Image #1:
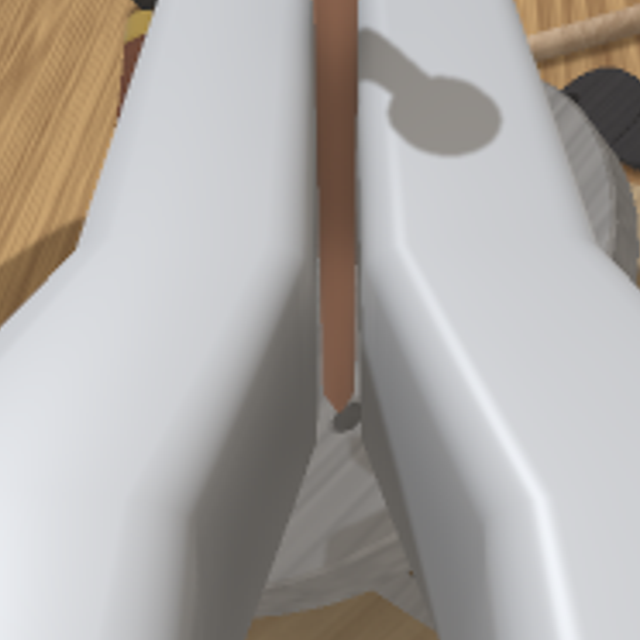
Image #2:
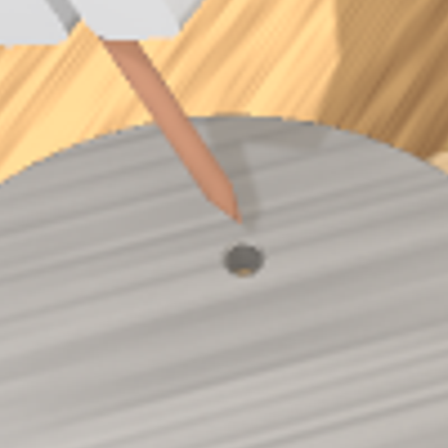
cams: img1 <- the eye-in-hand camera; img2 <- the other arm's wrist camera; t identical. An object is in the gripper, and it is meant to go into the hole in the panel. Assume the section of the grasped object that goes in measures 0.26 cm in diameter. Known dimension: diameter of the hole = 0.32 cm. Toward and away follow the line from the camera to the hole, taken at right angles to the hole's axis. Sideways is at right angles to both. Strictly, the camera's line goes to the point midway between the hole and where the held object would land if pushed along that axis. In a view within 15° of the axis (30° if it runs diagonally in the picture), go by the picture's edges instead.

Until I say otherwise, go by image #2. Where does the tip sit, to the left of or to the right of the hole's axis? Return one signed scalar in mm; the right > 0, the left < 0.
-0.1
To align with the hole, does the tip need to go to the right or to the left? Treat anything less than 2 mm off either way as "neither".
neither
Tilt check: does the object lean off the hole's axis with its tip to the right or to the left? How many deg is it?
Right, 24 degrees
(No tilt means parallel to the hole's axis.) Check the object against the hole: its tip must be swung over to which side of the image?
Left
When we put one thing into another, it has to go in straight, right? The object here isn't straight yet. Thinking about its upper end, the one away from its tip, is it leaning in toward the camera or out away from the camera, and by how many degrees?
Out away from the camera, 23 degrees.
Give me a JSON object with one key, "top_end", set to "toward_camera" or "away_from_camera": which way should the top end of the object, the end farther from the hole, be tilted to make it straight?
{"top_end": "toward_camera"}
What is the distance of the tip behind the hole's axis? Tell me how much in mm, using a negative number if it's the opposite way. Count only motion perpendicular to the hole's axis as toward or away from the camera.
2.2
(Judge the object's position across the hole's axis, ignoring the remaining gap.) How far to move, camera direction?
2.2 mm toward the camera.
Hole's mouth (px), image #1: [346, 414]
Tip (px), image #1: [339, 411]
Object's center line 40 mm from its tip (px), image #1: [336, 97]
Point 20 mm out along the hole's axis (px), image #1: [208, 287]
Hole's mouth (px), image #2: [243, 257]
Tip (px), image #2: [239, 221]
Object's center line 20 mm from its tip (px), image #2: [129, 55]
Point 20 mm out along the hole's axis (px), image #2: [234, 139]
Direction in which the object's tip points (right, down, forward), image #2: [0.42, 0.68, 0.60]
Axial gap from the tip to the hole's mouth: 2.8 mm
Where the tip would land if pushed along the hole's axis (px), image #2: [240, 236]
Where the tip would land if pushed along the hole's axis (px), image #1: [357, 427]
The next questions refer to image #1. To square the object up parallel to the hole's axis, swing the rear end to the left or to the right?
Left
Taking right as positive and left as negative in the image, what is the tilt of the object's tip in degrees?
-21°
